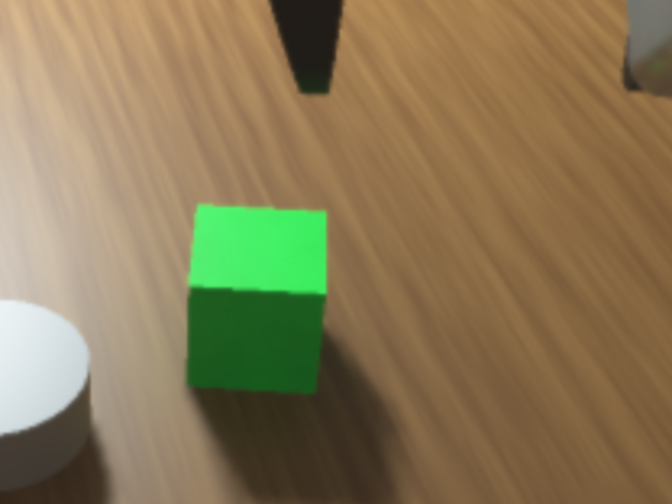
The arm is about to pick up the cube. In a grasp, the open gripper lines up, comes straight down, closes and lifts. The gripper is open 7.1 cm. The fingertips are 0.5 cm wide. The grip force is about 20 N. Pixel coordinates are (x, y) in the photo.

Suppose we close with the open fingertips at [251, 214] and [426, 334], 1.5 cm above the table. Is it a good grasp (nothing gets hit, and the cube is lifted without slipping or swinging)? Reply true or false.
false
